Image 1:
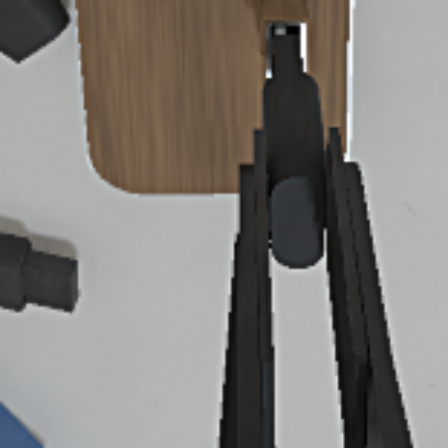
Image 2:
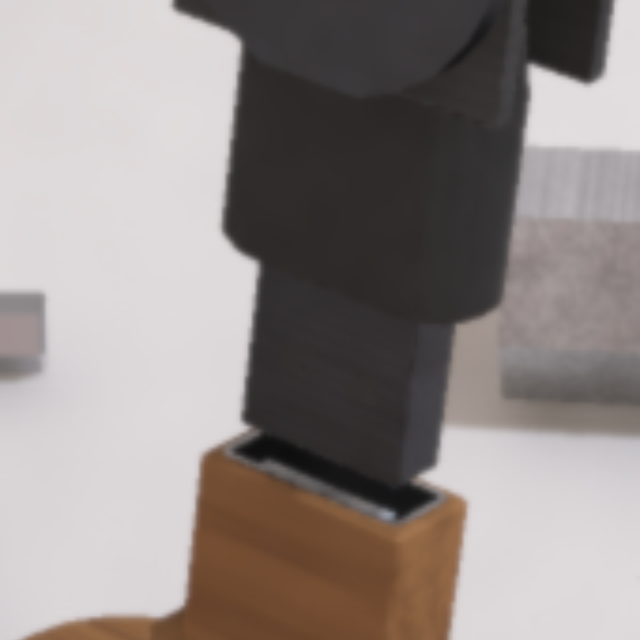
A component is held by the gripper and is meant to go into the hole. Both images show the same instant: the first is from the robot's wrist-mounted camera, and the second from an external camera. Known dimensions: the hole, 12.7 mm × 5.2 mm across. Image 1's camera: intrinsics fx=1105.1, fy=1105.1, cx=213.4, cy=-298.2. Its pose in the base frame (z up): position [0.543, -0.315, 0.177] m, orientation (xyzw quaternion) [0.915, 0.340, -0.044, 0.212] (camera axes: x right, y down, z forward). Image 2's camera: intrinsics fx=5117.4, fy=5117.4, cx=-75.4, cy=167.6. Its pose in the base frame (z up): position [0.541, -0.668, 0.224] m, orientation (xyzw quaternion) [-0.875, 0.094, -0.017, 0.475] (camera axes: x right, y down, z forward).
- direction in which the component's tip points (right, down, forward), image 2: [-0.08, 0.91, 0.40]
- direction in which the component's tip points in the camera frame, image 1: [0.01, -0.36, 0.93]
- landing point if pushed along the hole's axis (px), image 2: [334, 474]

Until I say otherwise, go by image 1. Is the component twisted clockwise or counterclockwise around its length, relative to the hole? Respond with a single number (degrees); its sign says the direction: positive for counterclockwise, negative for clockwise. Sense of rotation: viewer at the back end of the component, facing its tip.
0
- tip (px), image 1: [286, 64]
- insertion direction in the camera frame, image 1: [0.01, -0.36, 0.93]
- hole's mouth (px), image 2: [334, 474]

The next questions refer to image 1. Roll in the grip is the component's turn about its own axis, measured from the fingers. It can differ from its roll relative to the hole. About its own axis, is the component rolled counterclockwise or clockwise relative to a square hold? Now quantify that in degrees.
0°
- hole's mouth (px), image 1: [285, 56]
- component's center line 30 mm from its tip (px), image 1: [297, 213]
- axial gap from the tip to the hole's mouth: 2 mm
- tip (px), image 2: [338, 445]
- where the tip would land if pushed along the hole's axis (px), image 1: [285, 56]
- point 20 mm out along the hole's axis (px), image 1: [292, 148]
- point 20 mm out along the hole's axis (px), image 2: [370, 178]

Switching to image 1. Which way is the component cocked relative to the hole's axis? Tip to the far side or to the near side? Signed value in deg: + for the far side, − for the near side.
0

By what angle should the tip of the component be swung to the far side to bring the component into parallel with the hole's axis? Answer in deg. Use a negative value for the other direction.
0
